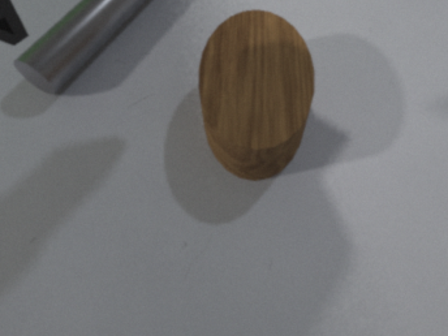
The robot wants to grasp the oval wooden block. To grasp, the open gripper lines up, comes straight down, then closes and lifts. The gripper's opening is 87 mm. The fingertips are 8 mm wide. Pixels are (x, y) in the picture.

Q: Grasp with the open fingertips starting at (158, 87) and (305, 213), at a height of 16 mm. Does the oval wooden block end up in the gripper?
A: No
